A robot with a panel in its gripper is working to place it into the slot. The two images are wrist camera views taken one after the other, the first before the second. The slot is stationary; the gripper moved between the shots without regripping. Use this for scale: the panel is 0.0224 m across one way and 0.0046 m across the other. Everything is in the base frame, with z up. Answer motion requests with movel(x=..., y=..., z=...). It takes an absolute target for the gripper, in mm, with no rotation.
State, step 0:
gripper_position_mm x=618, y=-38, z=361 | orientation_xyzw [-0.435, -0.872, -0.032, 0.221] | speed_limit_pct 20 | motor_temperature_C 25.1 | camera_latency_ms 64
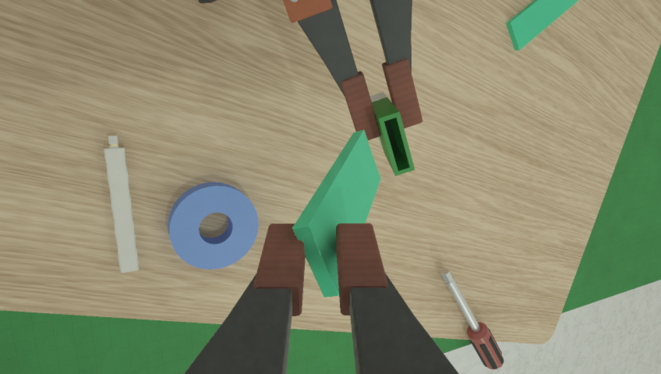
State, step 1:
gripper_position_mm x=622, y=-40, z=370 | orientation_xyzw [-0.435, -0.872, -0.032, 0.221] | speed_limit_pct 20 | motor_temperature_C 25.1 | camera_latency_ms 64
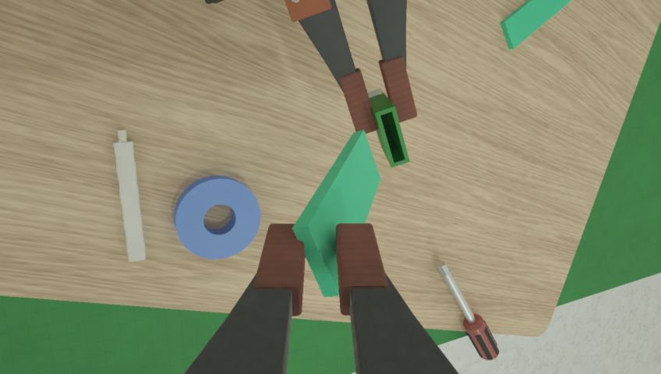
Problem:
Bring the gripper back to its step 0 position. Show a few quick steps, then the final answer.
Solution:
Now at x=622, y=-40, z=370
Move by x=-4, y=2, z=-9
x: 622 - 4 = 618
y: -40 + 2 = -38
z: 370 - 9 = 361
So: movel(x=618, y=-38, z=361)
